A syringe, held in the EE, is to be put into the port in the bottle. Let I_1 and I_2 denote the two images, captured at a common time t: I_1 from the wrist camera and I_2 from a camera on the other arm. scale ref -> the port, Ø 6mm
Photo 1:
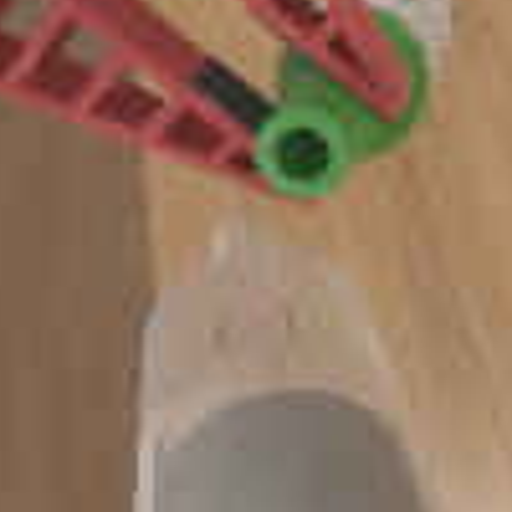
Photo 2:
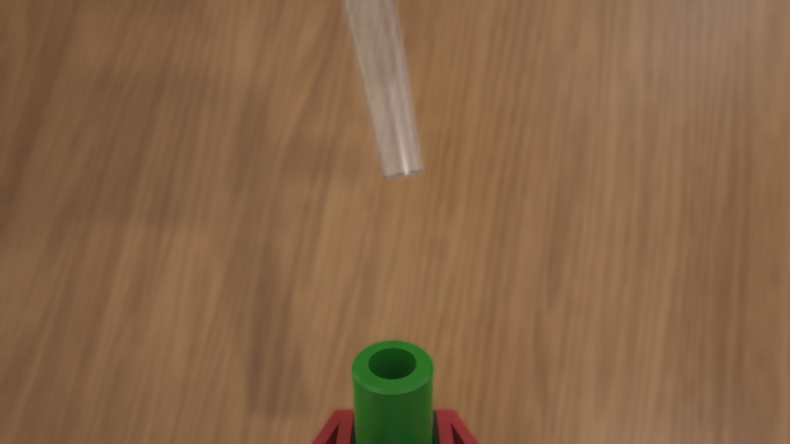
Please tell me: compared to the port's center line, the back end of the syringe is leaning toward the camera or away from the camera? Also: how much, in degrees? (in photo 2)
Away, 12.5°
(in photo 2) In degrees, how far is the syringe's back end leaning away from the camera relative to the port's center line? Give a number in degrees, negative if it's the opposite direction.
+12.5
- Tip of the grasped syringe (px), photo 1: x=241, y=240
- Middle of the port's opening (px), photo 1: x=302, y=155
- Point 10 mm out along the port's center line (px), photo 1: x=284, y=181
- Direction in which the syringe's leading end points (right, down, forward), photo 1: [-0.17, -0.31, 0.93]
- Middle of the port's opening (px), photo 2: x=392, y=363
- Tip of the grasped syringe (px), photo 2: x=402, y=173
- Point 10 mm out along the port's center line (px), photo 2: x=390, y=293
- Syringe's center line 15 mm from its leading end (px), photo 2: x=373, y=26
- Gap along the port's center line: 24.5 mm
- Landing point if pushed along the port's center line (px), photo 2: x=404, y=362
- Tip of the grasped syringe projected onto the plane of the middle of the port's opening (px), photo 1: x=293, y=165
